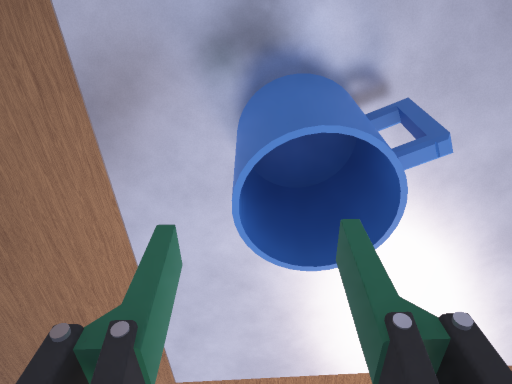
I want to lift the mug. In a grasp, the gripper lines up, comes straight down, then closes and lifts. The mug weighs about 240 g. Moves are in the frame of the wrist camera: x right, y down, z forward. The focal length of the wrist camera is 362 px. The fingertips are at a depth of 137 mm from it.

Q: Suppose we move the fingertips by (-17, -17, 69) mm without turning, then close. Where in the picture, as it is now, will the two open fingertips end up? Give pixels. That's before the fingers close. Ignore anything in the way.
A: (175, 197) and (280, 194)

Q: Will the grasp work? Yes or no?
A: Yes

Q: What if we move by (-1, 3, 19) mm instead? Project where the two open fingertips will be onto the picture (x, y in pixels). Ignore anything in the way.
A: (187, 245) and (326, 241)

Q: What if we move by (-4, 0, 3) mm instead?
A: (169, 244) and (324, 239)
